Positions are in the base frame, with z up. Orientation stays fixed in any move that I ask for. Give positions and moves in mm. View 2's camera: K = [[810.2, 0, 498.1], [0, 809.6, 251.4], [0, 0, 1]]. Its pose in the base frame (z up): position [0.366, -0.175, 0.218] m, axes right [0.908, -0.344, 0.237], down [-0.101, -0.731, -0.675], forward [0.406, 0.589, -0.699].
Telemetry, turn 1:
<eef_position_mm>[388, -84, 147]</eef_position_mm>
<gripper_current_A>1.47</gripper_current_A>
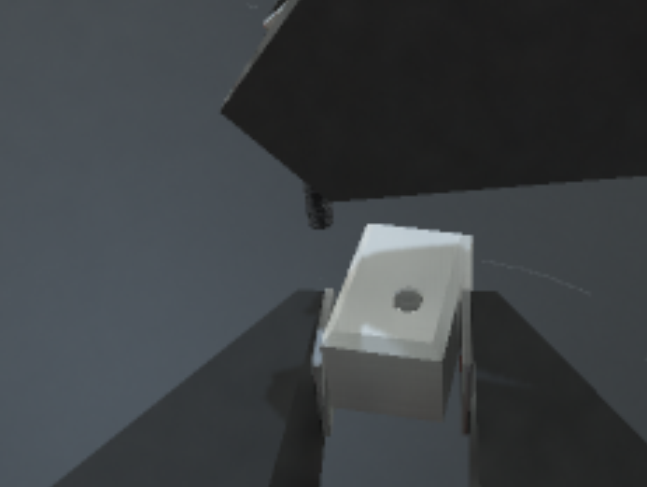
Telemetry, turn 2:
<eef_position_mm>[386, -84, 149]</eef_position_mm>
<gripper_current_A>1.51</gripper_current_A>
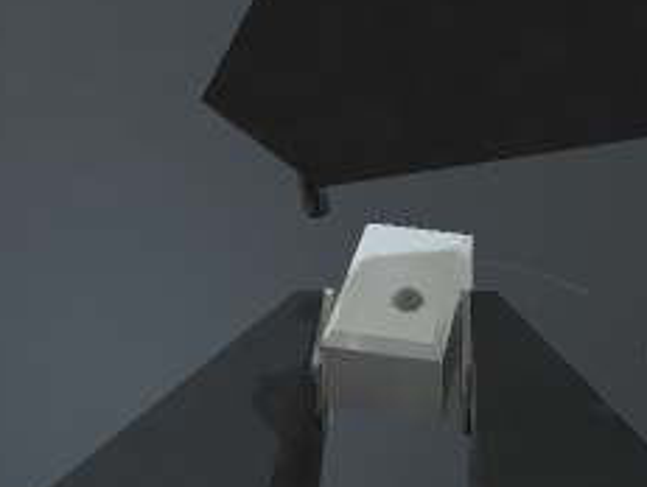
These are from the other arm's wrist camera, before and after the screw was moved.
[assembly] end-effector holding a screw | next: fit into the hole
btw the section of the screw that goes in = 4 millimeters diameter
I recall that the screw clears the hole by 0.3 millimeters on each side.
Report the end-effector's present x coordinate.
386 mm

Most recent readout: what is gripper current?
1.51 A

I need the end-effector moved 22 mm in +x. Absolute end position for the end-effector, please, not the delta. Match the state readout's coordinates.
[408, -84, 149]

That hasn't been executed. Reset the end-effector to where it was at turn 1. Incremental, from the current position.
[2, 0, -2]
